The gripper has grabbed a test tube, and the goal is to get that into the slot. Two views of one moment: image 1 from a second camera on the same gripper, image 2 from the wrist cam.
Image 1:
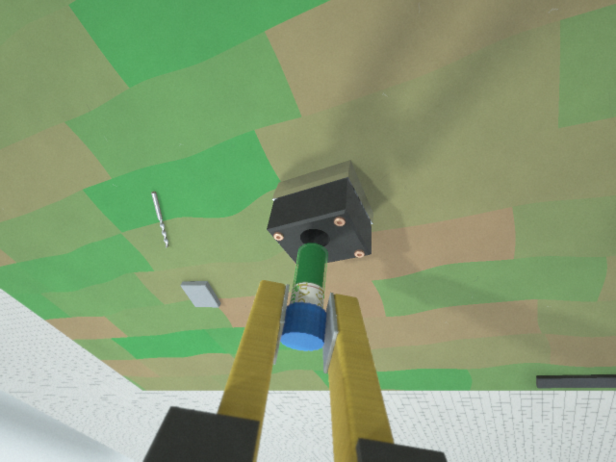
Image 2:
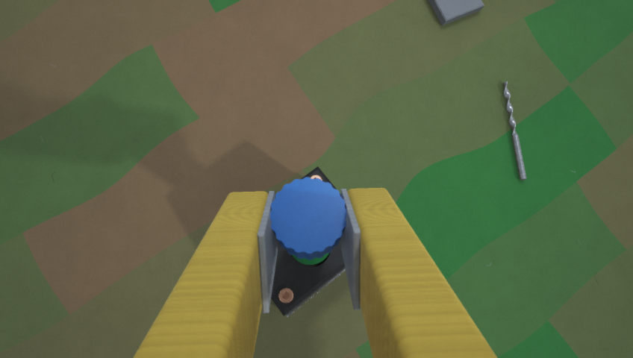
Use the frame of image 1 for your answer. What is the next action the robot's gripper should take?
It's lined up and straight, so slide it straight in.
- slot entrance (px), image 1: (315, 238)
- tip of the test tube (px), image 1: (313, 251)
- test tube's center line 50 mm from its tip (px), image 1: (302, 336)
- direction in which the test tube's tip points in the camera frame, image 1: [0.11, -0.76, 0.64]
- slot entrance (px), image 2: (310, 246)
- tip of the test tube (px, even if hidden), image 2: (310, 243)
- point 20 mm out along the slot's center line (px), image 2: (309, 238)
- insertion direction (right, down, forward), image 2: [-0.01, 0.30, 0.95]
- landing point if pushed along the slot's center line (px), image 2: (310, 246)
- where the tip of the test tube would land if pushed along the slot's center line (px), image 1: (315, 238)
